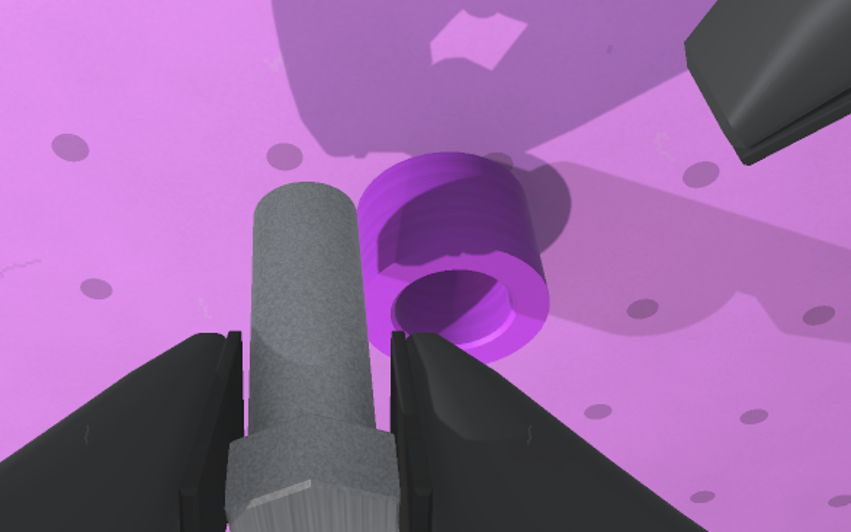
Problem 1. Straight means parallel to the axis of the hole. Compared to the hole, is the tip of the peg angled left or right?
Left.
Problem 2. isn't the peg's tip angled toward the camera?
yes
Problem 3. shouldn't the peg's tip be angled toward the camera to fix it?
no
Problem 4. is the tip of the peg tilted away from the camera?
no
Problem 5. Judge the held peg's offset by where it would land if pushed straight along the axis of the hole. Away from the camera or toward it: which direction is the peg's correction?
Away from the camera.
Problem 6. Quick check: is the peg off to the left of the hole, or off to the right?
It's off to the left.
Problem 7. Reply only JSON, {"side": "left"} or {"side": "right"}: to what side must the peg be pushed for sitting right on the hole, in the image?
{"side": "right"}
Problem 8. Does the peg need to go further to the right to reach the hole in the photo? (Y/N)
Y
